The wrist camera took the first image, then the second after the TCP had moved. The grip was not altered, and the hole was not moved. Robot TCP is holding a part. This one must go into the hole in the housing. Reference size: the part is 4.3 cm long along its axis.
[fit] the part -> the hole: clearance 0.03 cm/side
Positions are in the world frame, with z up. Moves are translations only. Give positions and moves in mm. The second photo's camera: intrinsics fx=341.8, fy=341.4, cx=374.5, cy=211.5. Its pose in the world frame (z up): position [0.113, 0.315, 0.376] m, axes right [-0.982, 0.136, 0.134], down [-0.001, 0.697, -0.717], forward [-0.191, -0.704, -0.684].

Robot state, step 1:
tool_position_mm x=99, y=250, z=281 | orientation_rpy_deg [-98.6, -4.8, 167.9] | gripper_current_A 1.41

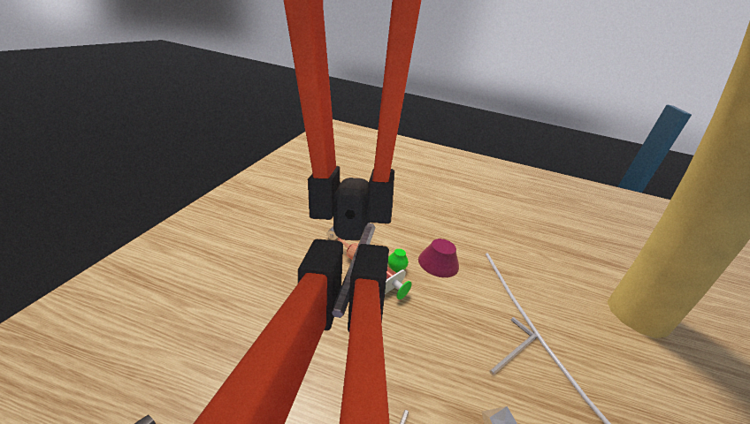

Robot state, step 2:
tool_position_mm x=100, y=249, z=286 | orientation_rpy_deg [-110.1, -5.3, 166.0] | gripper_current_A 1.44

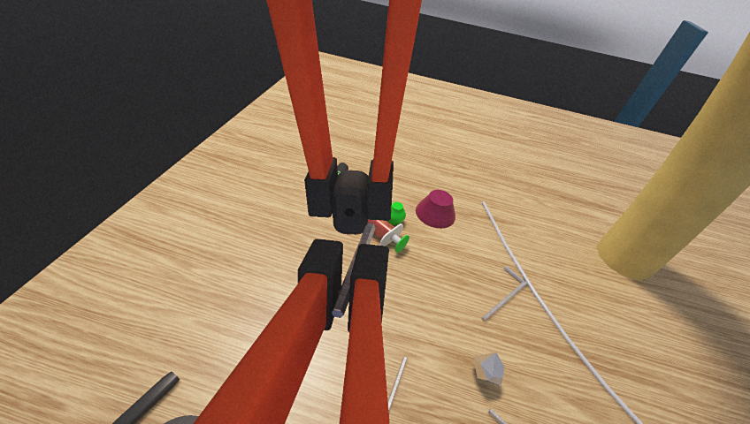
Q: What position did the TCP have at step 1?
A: x=99, y=250, z=281

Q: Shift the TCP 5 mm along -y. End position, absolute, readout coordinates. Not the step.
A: x=100, y=244, z=286
